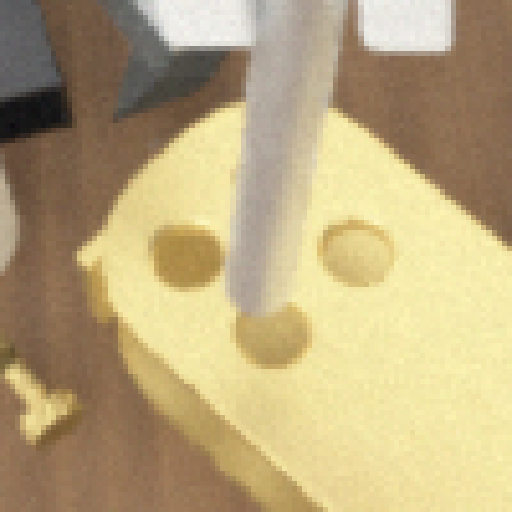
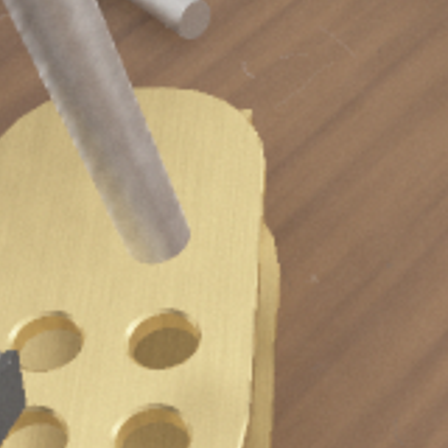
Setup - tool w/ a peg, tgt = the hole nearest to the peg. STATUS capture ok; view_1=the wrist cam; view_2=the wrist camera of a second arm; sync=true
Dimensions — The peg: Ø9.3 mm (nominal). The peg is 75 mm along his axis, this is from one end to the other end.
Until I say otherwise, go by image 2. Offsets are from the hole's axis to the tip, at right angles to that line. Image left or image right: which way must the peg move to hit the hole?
Image left
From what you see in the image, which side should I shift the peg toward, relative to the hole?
The left
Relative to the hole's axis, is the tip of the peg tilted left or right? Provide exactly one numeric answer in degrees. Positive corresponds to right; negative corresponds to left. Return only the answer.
+7
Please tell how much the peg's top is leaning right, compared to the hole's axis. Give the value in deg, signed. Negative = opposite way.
-7
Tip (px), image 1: (258, 286)
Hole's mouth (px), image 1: (274, 330)
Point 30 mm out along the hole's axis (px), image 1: (272, 244)
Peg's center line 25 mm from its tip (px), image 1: (273, 186)
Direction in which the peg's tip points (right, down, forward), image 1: [-0.18, 0.55, 0.81]
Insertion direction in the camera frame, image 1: [-0.10, 0.48, 0.87]
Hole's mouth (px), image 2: (162, 338)
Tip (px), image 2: (158, 238)
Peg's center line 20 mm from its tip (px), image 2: (109, 130)
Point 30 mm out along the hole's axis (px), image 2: (123, 203)
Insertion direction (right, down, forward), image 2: [0.01, 0.55, 0.84]
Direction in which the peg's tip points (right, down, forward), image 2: [0.13, 0.54, 0.83]
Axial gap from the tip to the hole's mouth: 22.4 mm
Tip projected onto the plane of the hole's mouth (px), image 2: (183, 335)
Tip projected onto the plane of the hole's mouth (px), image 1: (260, 347)
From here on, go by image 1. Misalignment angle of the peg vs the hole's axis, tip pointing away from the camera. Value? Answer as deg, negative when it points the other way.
-5
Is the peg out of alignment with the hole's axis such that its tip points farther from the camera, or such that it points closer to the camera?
Closer
